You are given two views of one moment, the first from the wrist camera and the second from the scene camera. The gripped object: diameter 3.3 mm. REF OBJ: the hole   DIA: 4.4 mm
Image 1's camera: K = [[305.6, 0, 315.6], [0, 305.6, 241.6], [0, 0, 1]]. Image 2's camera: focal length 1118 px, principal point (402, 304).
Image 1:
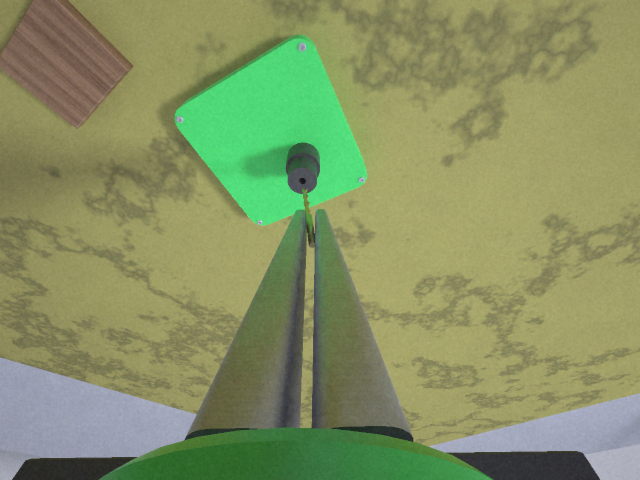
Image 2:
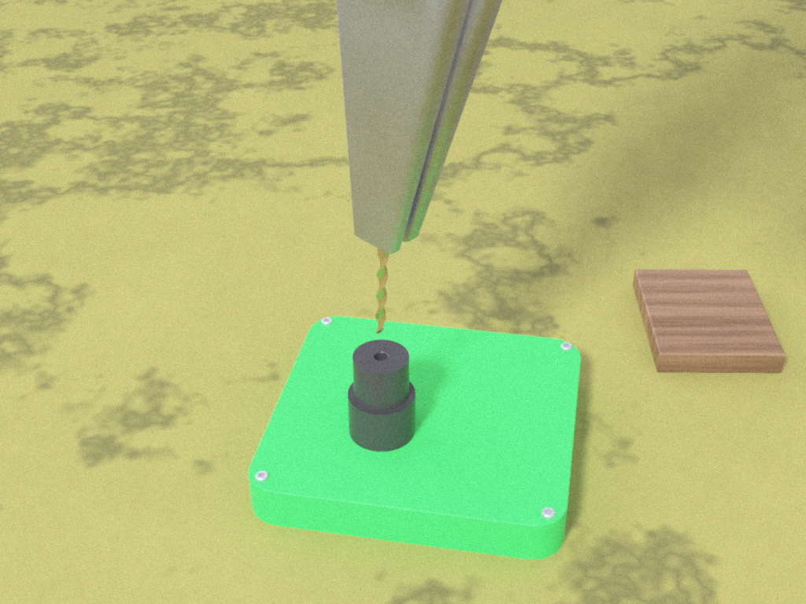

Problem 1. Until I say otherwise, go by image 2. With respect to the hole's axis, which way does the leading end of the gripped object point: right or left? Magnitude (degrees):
2° left

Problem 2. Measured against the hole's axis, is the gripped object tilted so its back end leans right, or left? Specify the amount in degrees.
2° right

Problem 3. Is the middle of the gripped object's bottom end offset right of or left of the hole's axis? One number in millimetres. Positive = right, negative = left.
-0.2

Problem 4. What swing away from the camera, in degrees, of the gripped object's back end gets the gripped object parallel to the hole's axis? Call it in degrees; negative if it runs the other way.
+8

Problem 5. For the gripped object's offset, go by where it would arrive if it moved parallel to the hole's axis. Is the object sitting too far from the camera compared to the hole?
No

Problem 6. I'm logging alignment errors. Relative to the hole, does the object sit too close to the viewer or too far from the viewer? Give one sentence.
It sits too close to the viewer.
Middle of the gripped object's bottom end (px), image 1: (304, 189)
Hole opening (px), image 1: (302, 181)
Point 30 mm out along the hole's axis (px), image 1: (300, 210)
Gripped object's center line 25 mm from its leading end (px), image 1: (307, 210)
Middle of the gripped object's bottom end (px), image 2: (379, 330)
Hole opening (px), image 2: (380, 356)
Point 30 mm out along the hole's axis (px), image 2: (379, 276)
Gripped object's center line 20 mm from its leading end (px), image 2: (381, 282)
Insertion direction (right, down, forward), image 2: [0.00, 0.83, 0.56]
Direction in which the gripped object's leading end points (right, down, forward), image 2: [-0.04, 0.74, 0.67]
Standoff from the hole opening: 11.5 mm
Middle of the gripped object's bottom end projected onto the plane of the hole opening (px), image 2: (380, 360)
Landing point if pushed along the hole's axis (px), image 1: (305, 179)
